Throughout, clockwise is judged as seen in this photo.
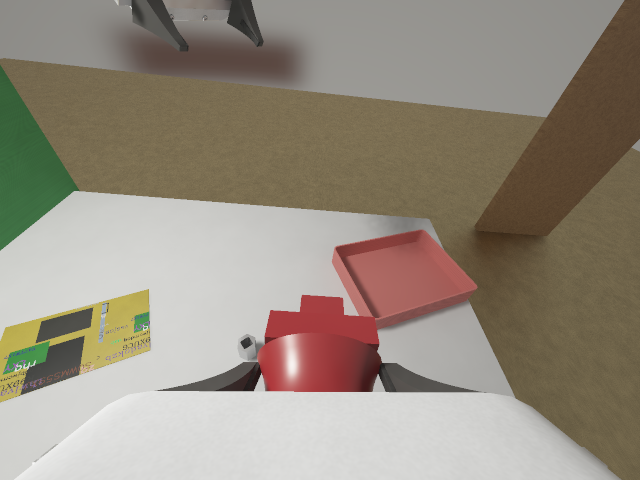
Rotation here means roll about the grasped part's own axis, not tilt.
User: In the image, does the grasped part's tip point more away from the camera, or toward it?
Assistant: Away
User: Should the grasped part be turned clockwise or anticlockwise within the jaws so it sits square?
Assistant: Anticlockwise
